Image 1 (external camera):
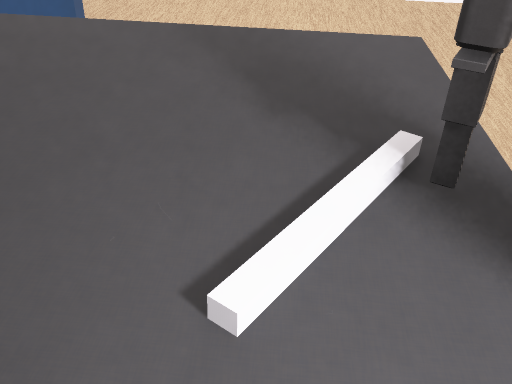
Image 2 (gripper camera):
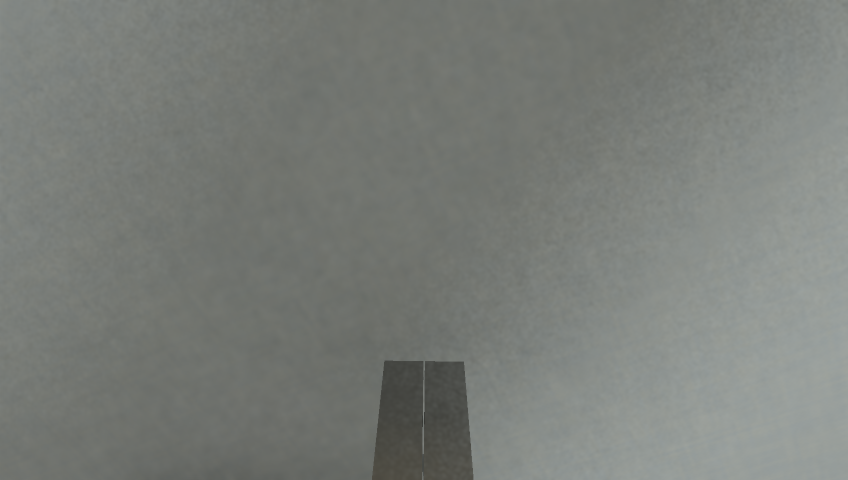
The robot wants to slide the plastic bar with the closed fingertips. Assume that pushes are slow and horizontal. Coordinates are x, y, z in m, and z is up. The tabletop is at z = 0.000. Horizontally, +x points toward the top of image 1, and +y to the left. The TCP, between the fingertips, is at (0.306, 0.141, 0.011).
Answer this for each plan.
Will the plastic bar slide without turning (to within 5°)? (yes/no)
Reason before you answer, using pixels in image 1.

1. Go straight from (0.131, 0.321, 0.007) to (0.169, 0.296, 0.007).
Center of mass: (339, 207)
Path: (195, 368) to (246, 312)
The line of the push goes through the center of mass.
That leaves almost no lever to turn it.
Answer: yes
